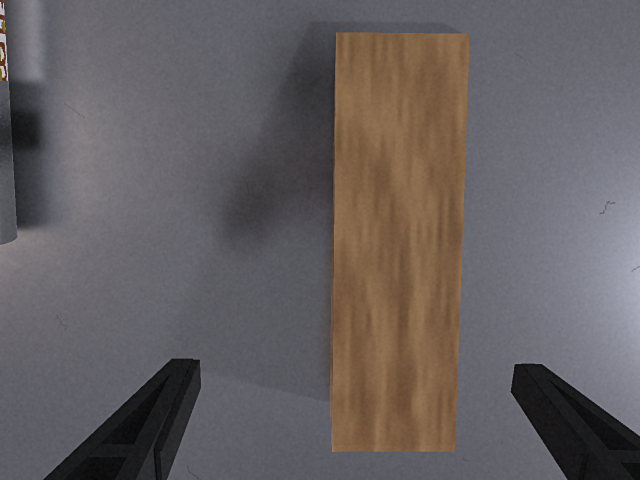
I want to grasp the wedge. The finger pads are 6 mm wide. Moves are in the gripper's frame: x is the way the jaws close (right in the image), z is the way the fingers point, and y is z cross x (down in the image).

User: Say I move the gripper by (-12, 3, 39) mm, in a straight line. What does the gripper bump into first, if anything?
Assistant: The wedge

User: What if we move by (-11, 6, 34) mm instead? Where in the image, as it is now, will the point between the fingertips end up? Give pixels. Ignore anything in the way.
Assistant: (304, 324)

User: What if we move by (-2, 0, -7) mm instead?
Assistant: (350, 394)
